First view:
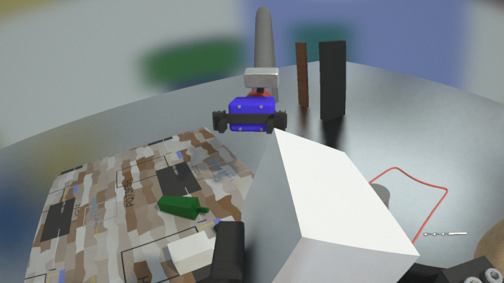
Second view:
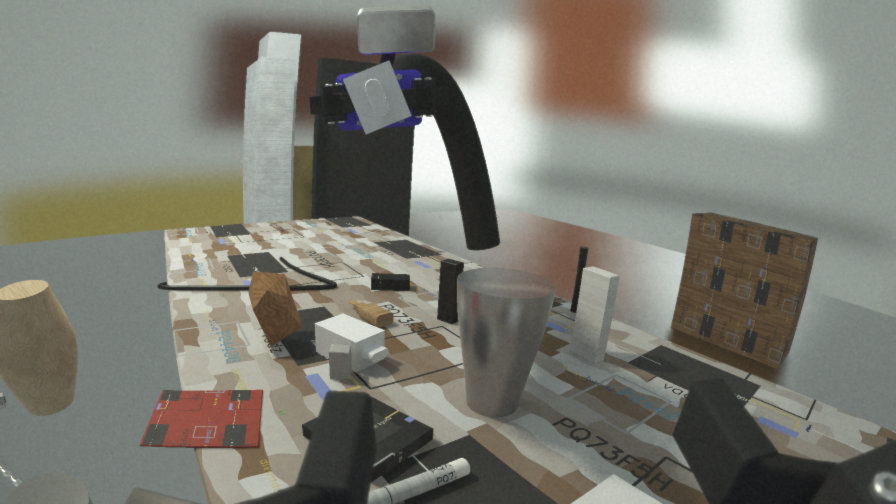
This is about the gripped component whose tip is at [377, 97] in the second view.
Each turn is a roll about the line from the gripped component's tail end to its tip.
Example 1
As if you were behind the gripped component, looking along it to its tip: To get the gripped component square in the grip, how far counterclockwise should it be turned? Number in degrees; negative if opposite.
18.9
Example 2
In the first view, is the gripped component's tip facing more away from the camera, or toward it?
Away
